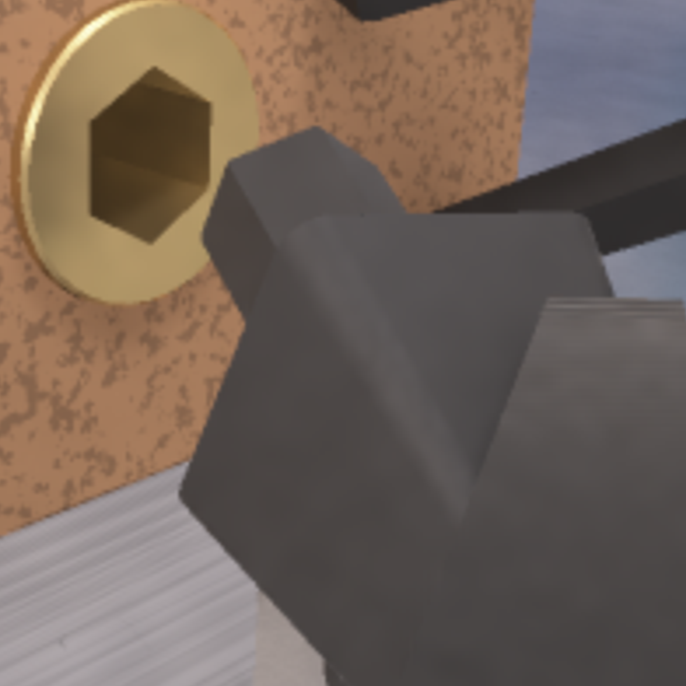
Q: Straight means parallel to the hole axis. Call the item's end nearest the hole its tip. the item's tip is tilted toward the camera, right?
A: no
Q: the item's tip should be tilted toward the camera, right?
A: yes
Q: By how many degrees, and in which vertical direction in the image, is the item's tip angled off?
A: 31° up
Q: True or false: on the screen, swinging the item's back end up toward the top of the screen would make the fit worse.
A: False
